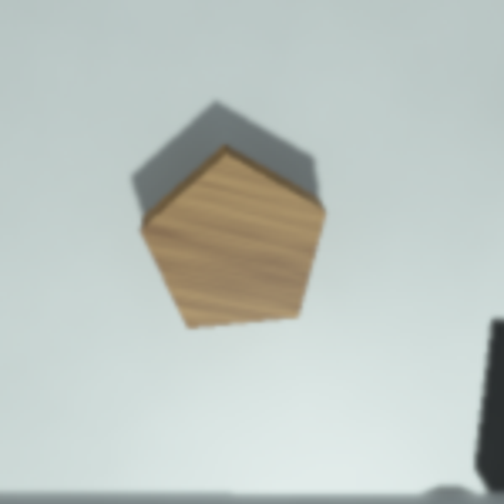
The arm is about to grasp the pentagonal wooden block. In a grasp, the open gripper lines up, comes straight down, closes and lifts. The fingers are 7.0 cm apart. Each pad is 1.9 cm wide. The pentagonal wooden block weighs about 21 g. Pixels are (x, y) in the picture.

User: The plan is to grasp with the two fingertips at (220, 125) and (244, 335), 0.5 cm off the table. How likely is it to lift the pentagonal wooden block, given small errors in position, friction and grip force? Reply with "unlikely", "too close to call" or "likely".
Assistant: likely
